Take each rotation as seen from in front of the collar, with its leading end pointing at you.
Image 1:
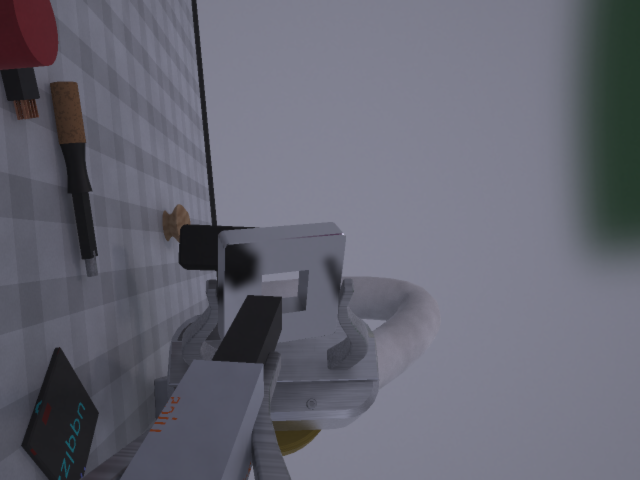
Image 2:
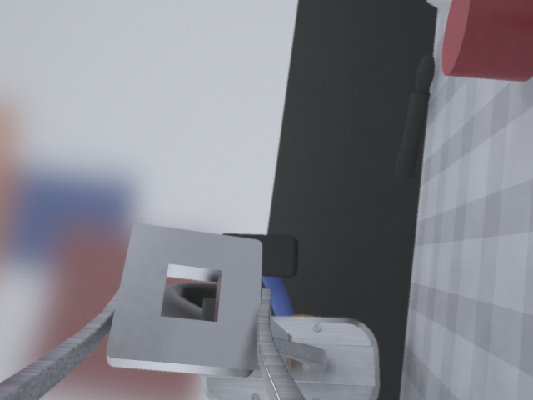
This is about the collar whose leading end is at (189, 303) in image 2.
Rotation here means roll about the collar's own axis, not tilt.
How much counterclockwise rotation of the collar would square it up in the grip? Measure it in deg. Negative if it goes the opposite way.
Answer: 2
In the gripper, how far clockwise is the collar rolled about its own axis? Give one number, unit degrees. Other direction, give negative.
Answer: 2
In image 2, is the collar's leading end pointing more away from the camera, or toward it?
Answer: Away
